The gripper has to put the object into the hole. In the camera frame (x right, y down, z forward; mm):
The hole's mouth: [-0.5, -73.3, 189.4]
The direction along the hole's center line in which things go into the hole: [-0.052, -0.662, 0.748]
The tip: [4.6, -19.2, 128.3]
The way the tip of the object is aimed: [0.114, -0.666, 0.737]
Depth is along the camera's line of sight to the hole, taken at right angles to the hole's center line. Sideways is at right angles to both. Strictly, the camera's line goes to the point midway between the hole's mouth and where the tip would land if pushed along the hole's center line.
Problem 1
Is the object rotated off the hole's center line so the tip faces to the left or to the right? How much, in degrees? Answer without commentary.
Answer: 9.5° right
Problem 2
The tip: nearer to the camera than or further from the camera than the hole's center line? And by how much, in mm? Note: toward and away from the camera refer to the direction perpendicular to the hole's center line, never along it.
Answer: 0.2 mm further
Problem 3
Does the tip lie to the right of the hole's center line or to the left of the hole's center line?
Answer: Right
